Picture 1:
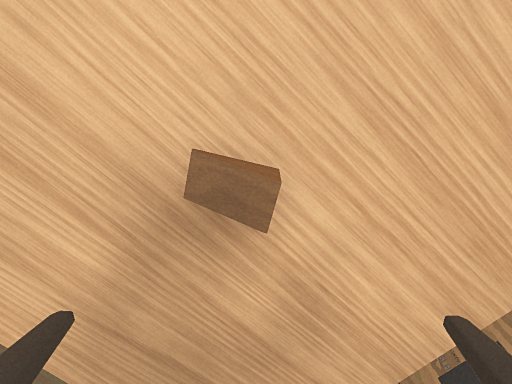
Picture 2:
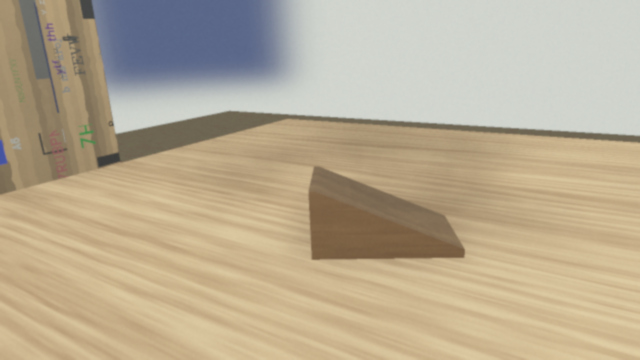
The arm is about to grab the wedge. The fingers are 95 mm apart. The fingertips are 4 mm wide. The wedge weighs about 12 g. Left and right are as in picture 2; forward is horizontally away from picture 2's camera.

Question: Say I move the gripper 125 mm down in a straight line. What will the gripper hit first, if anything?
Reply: The table
